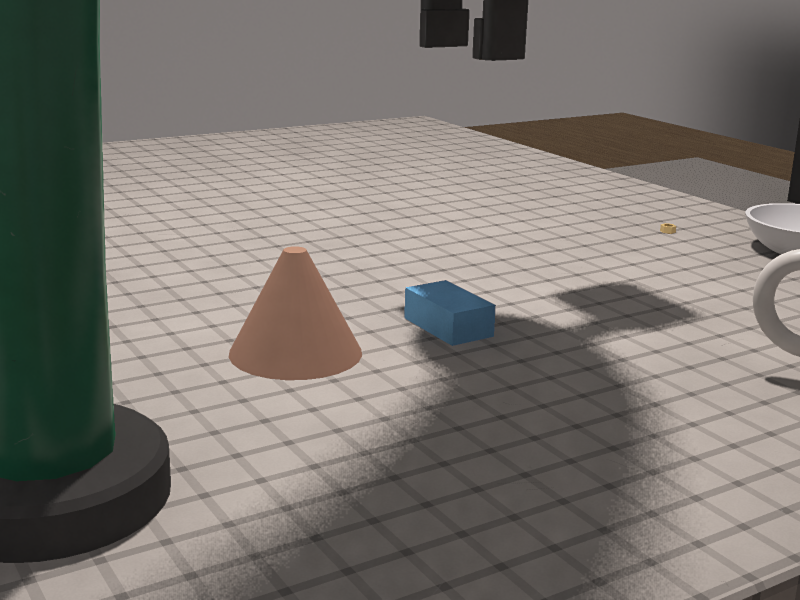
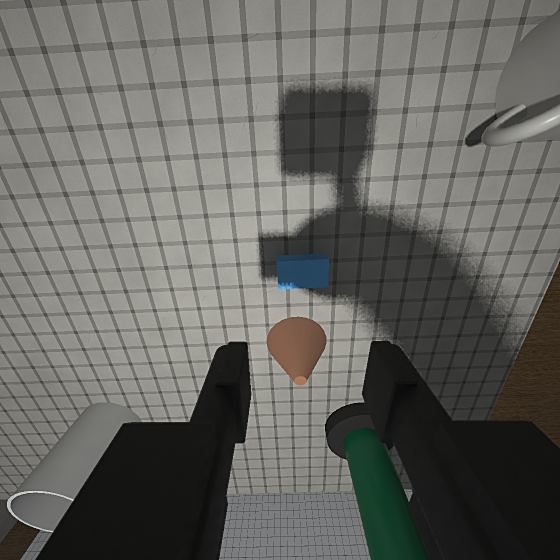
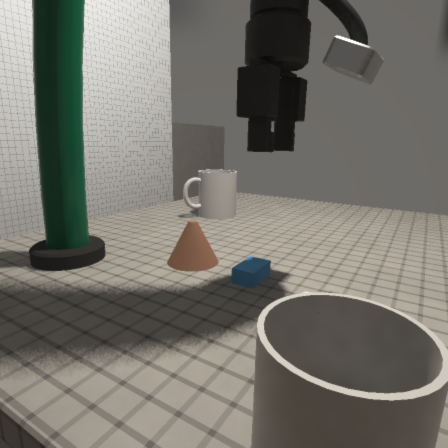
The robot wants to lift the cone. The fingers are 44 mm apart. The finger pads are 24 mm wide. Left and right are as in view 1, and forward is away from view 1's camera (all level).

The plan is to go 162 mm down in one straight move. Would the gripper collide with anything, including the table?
Yes.
